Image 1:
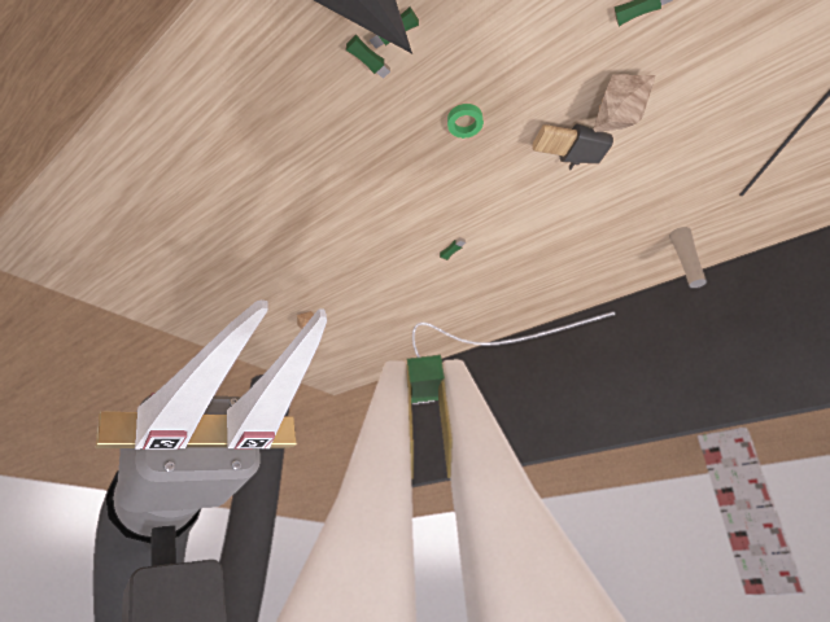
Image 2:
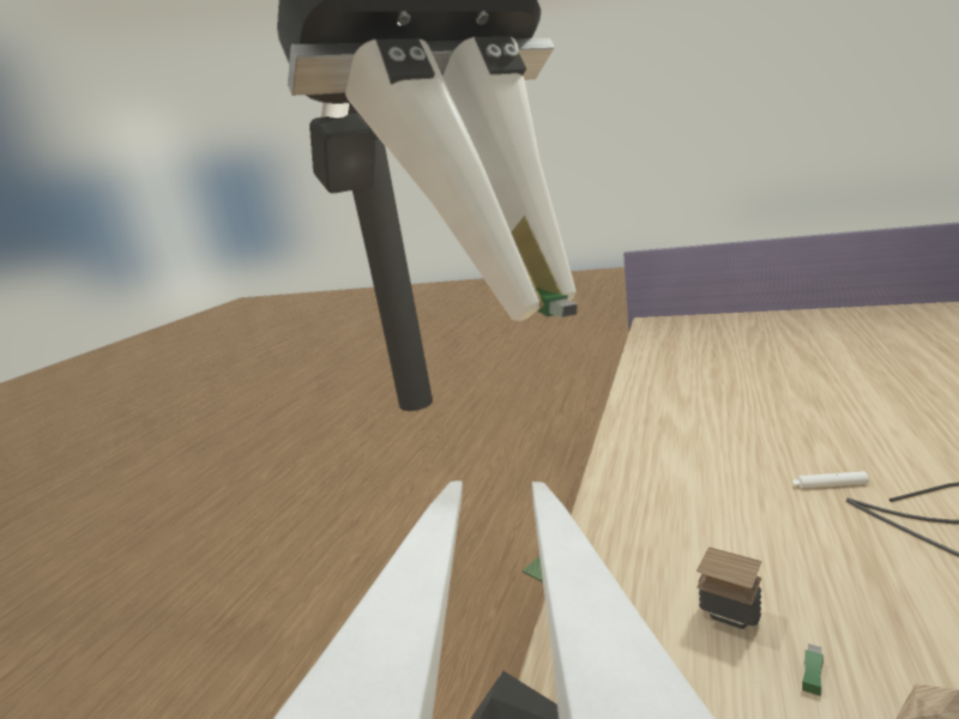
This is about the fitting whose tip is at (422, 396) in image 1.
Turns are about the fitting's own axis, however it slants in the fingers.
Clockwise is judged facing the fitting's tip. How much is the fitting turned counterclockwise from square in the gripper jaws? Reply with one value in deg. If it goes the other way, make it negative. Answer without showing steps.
-6.0
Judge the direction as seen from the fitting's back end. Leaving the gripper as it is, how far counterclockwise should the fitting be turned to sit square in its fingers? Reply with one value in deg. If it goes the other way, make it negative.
-6.0
